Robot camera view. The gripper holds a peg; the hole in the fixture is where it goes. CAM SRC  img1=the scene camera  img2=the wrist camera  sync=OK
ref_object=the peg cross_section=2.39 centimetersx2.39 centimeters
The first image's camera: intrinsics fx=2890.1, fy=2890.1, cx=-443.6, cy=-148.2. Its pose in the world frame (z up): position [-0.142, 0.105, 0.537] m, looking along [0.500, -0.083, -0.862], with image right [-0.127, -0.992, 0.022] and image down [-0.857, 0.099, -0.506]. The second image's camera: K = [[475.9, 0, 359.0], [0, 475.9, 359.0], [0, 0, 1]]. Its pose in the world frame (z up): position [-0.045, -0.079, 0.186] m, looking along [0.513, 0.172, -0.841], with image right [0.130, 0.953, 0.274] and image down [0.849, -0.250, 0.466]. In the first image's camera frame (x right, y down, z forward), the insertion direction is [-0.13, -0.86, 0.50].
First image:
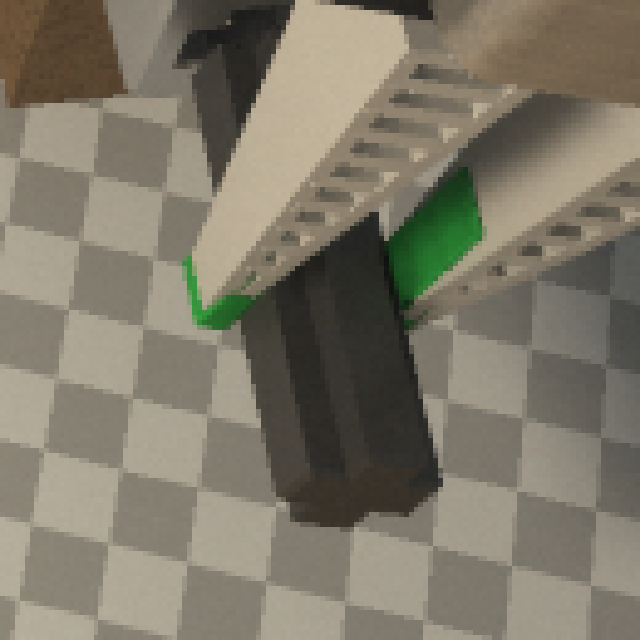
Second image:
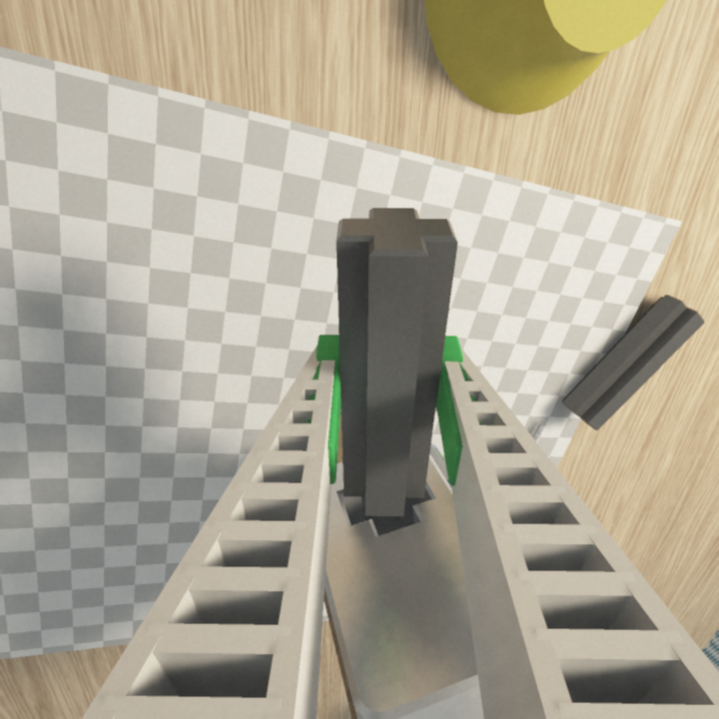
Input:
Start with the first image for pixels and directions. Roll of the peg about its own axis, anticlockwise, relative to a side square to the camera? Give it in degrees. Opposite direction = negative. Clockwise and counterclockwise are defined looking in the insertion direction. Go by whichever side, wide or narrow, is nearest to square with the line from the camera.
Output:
-35
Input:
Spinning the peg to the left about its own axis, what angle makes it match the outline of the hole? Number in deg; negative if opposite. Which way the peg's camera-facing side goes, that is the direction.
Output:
17
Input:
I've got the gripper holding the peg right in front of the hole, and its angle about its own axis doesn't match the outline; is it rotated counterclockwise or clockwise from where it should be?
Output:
It's rotated 17° clockwise from where it should be.
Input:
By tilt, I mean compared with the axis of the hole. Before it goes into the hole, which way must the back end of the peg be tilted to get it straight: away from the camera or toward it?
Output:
The back end must be tilted 9° away from the camera.
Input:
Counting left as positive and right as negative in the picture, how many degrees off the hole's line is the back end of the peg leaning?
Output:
3°
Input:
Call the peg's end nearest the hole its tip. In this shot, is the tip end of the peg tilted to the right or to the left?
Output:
It's tilted to the right.
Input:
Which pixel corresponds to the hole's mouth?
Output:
(257, 42)
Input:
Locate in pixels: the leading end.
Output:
(264, 65)
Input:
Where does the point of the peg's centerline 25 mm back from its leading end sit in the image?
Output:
(291, 187)
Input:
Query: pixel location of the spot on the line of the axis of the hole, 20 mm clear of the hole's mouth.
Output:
(286, 145)
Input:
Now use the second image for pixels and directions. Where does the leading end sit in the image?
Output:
(383, 484)
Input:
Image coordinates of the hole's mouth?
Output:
(384, 494)
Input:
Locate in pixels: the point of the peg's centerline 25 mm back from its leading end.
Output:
(386, 426)
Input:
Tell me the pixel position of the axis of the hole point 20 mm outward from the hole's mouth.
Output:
(377, 446)
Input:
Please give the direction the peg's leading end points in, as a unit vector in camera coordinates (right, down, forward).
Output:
[0.00, 0.80, 0.60]
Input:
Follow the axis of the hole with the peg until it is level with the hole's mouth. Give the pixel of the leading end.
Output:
(384, 494)
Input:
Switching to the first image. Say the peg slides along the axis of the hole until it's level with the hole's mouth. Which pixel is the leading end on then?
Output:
(258, 42)
